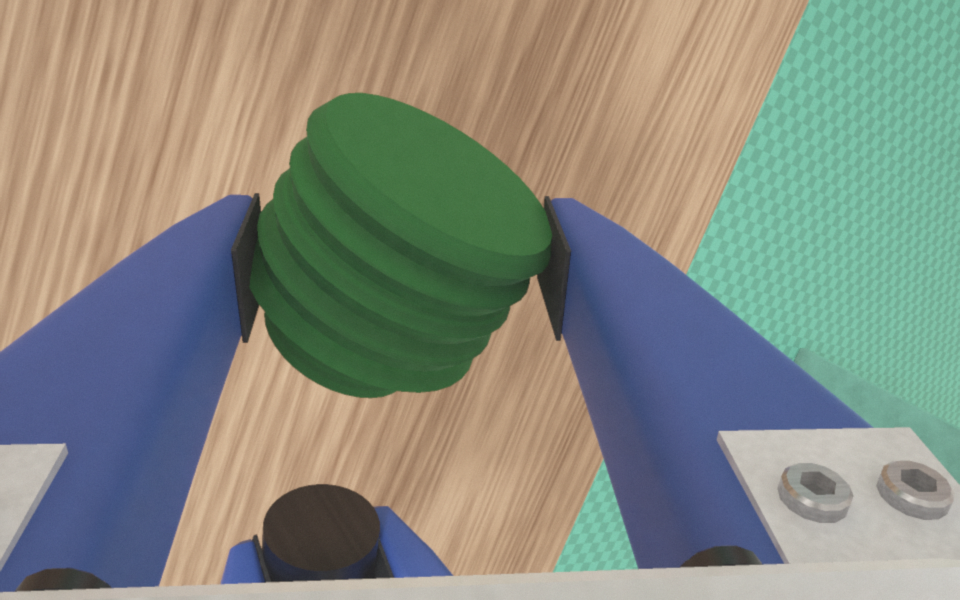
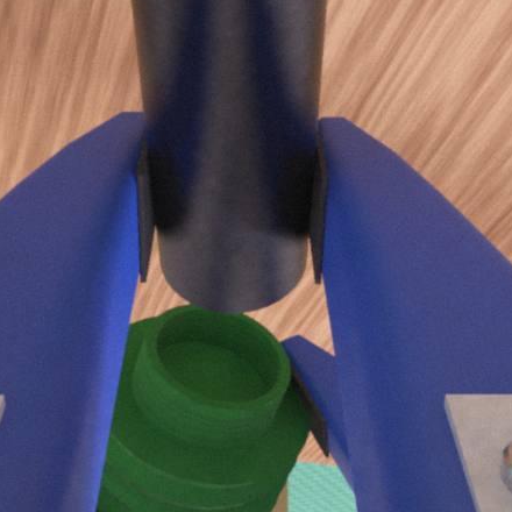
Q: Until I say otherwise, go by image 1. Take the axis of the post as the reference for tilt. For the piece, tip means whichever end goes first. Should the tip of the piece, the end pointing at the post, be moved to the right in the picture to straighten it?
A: Yes
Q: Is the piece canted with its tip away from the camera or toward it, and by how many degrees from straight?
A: Tip away from the camera, 5°
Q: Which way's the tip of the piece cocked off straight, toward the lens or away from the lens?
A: Away
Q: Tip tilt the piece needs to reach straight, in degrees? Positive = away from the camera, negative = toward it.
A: -5°
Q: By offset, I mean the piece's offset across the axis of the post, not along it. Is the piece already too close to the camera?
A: No
